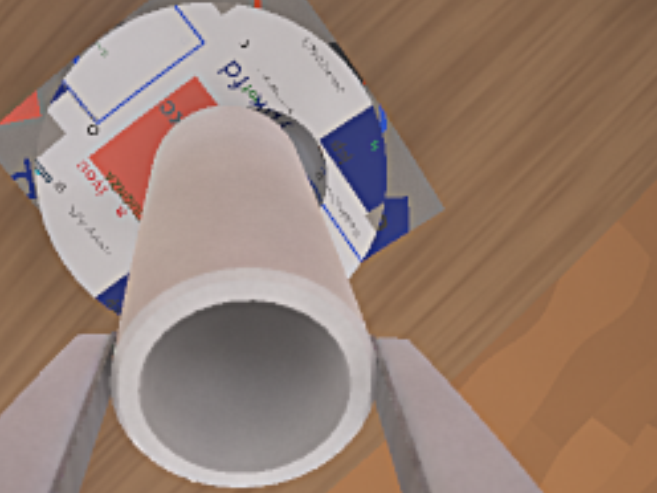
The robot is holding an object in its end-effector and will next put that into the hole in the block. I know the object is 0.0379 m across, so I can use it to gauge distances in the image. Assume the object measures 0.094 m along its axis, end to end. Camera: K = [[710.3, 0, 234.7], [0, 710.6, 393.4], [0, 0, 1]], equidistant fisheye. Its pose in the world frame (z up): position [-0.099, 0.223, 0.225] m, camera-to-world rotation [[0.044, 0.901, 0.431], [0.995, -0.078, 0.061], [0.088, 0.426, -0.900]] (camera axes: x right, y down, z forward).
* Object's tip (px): [226, 177]
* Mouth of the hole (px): [254, 179]
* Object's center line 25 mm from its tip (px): [229, 212]
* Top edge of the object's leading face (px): [226, 105]
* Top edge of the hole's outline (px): [255, 107]
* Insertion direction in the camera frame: [0.02, -0.49, 0.87]
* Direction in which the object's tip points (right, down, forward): [-0.04, -0.59, 0.81]
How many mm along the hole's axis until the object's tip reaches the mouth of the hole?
Can't tell exactly from nearly end-on: about 0 to 13 mm. A look from the side would settle it.
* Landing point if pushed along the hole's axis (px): [227, 173]
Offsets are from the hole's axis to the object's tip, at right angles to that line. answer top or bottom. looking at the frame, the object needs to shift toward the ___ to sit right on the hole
bottom
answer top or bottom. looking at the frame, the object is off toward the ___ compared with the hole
top
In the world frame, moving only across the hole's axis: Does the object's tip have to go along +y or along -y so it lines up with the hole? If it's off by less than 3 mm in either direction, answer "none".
+y
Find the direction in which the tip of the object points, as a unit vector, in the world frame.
[-0.18, 0.06, -0.98]
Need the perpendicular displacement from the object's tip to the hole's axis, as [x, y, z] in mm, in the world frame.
[1.9, 7.1, 0.6]
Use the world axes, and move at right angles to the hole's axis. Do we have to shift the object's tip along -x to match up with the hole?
No
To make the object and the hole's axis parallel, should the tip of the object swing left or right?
Right
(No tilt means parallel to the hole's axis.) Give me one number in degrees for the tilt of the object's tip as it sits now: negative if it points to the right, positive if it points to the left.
+3°
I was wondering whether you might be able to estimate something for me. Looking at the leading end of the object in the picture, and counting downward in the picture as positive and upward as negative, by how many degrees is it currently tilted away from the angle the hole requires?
-6°
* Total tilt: 7°
